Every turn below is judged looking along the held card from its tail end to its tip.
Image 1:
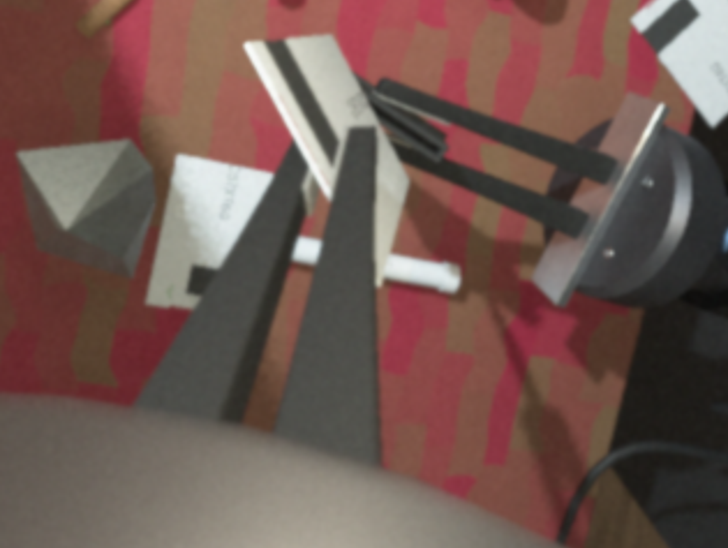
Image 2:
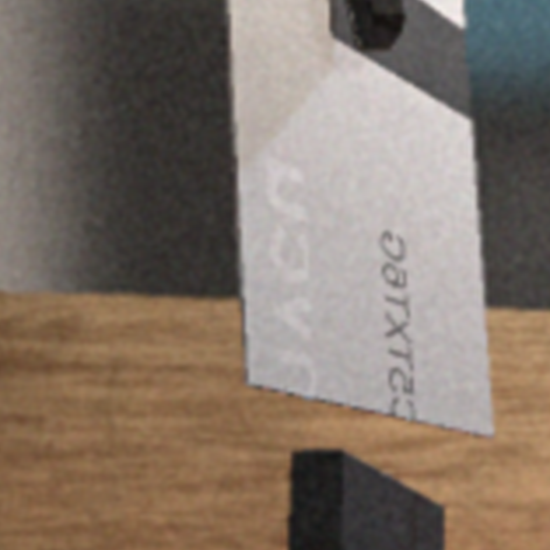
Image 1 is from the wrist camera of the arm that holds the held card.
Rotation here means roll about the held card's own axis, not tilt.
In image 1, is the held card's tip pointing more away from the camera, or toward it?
away

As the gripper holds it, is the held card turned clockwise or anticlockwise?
anticlockwise
